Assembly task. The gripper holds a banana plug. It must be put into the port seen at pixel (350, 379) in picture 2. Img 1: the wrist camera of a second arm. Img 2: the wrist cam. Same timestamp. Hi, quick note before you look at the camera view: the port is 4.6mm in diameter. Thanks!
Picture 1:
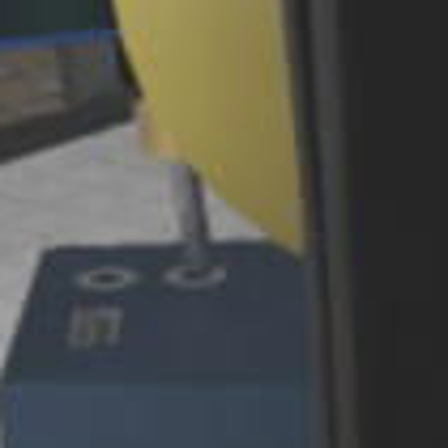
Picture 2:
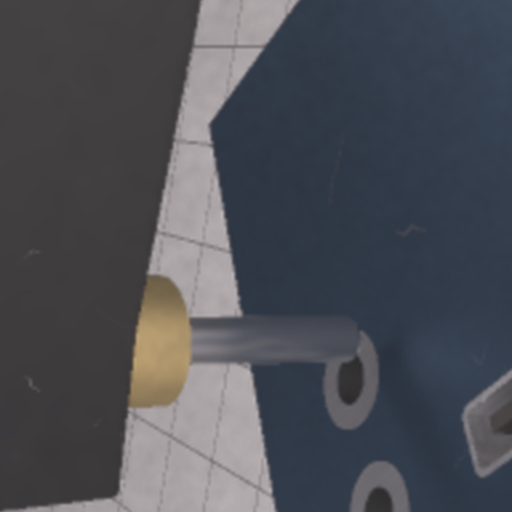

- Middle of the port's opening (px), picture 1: (195, 275)
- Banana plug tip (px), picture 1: (203, 271)
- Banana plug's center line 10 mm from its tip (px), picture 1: (191, 203)
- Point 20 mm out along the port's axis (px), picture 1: (188, 141)
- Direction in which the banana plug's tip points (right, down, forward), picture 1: [0.16, 0.93, 0.34]
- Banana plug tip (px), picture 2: (351, 339)
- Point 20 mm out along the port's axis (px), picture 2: (140, 356)
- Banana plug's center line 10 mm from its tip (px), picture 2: (247, 340)
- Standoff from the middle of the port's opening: 2.1 mm
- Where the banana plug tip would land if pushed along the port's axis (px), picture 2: (374, 341)
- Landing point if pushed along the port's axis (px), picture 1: (203, 285)
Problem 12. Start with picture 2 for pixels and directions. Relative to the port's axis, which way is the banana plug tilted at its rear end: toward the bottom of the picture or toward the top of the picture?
Down
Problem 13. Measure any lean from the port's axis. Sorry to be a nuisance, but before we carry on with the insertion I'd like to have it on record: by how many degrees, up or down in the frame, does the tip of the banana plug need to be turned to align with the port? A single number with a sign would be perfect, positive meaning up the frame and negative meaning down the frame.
-6°
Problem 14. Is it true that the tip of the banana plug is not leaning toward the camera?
Yes
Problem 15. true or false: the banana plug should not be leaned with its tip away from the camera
true
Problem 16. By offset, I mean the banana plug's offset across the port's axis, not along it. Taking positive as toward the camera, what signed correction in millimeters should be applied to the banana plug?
-3.2 mm
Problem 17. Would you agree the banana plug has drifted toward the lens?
Yes
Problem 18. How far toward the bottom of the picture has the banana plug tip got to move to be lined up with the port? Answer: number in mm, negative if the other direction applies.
3.5
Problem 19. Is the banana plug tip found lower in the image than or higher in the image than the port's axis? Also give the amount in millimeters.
3.5 mm higher
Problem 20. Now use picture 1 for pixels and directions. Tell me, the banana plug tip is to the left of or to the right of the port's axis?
Right
